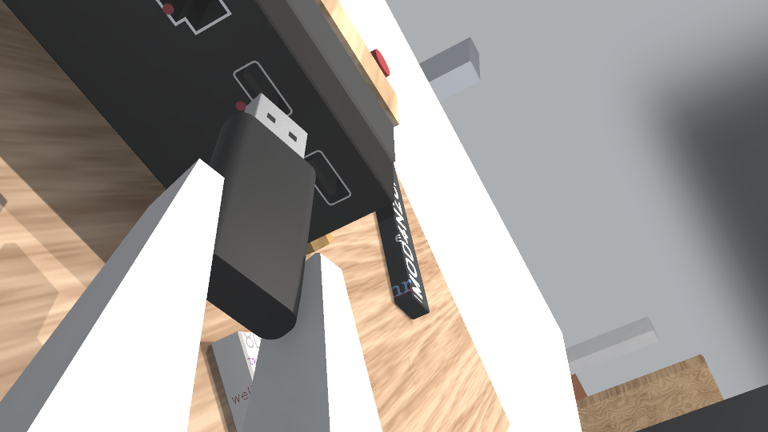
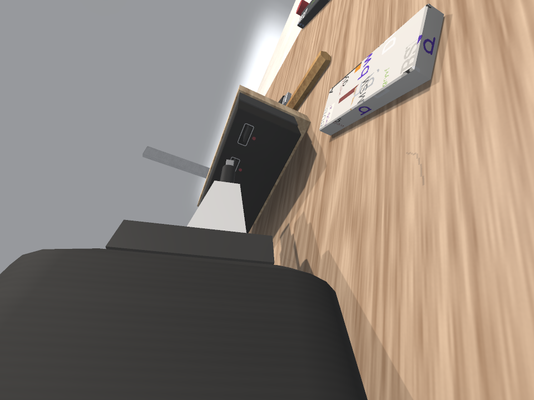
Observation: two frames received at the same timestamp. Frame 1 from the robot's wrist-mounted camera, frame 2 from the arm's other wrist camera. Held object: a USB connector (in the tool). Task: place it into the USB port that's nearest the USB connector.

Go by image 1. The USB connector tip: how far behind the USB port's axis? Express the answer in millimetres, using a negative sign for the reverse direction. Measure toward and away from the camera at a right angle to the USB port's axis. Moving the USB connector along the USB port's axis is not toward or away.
+0.4
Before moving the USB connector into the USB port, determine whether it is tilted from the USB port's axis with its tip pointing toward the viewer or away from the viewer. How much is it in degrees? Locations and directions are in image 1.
0°
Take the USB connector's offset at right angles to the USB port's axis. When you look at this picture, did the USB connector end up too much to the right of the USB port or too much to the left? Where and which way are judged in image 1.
right
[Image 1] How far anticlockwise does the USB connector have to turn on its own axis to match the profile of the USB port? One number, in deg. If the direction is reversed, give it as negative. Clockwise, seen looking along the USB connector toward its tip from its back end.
-14
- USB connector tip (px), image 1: (277, 120)
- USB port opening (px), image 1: (263, 93)
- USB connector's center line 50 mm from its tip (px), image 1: (238, 290)
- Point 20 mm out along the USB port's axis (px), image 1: (251, 144)
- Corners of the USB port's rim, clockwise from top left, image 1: (233, 73), (255, 61), (291, 112), (270, 123)
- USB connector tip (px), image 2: (229, 168)
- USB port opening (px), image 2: (232, 166)
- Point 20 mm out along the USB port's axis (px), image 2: (230, 183)
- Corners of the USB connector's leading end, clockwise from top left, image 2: (226, 159), (234, 160), (232, 177), (224, 176)
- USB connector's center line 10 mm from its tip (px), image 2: (228, 177)
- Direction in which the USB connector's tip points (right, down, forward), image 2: [-0.05, -0.59, 0.81]
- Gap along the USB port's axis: 8.9 mm
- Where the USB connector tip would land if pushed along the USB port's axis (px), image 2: (230, 161)
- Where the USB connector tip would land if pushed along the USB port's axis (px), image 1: (281, 98)
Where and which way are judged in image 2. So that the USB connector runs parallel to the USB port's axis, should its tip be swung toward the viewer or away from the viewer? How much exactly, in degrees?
Away, 1°
